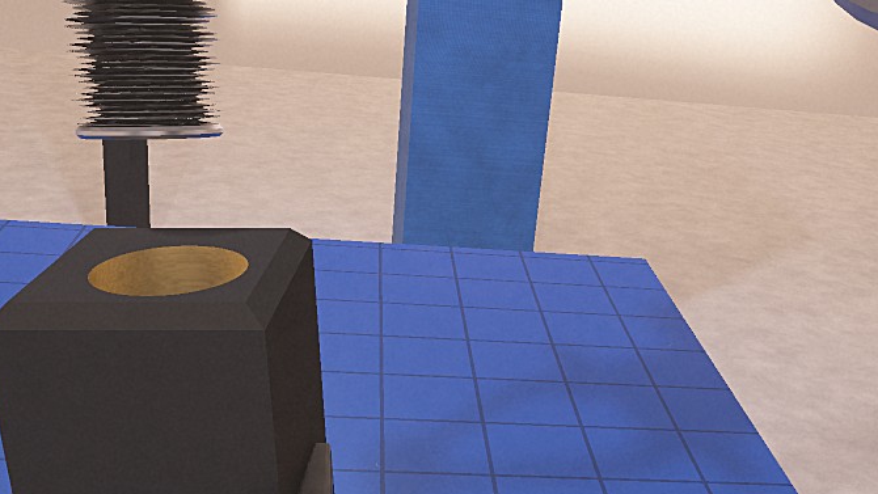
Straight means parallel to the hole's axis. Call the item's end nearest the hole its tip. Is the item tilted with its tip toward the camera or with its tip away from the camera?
It's tilted 9° with its tip toward the camera.
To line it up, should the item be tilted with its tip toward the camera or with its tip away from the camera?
Tilt it 9° with its tip away from the camera.
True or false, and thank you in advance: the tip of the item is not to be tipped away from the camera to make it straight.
False
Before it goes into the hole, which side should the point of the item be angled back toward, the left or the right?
It should be angled back toward the right.
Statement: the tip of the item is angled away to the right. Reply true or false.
false
